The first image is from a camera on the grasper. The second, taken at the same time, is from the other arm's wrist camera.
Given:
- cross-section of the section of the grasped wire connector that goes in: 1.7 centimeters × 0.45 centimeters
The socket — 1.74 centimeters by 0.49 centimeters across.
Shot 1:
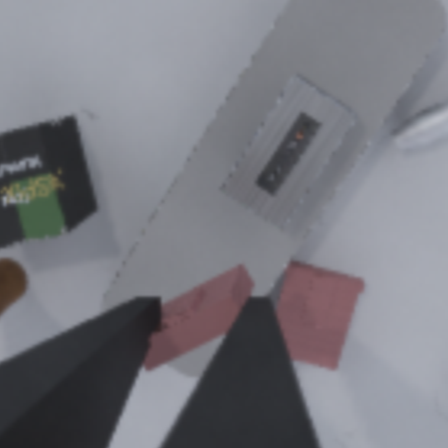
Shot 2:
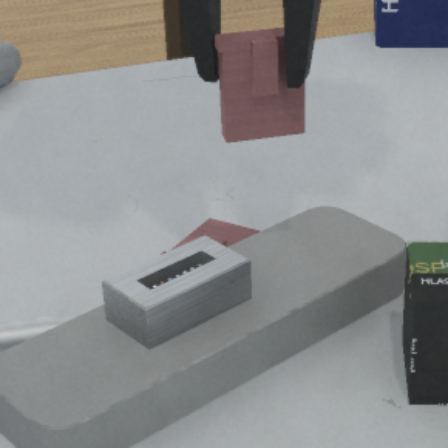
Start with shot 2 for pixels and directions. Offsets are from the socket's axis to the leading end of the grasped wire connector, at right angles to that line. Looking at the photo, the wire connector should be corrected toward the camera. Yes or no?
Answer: Yes
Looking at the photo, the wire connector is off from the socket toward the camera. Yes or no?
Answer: No
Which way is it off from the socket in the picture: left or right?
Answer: Right
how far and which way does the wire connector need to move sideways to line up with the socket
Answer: 19.5 mm left
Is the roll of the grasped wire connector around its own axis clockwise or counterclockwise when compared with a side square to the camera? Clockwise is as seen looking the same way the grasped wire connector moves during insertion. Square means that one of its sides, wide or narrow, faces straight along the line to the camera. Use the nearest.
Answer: Counterclockwise
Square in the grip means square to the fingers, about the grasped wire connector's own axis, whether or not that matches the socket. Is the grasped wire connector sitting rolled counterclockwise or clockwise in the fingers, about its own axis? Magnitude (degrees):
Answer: Counterclockwise, 27.7°
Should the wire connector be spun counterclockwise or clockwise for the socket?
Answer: Counterclockwise
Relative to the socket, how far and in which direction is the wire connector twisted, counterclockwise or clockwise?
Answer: It's twisted 28.7° clockwise.
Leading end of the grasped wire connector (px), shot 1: [208, 293]
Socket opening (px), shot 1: [287, 154]
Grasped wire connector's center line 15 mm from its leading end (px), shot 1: [194, 320]
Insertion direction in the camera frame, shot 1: [0.00, -0.23, 0.97]
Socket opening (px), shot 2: [176, 269]
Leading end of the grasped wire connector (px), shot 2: [263, 134]
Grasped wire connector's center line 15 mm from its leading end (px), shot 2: [261, 67]
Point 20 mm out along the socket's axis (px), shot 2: [170, 183]
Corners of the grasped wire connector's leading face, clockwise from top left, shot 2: [221, 135], [299, 125], [304, 133], [226, 143]
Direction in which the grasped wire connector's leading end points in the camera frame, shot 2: [0.03, 0.86, 0.52]
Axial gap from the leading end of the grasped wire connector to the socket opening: 21.9 mm
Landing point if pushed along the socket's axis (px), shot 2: [265, 225]
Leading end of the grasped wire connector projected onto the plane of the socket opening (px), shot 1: [223, 262]
